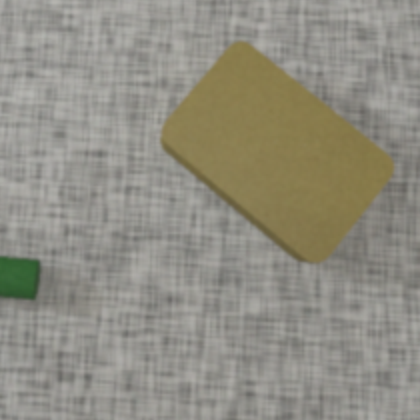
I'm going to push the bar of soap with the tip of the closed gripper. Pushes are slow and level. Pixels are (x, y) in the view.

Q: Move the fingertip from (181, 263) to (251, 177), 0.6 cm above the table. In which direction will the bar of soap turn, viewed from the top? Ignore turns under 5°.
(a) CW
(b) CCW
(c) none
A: c
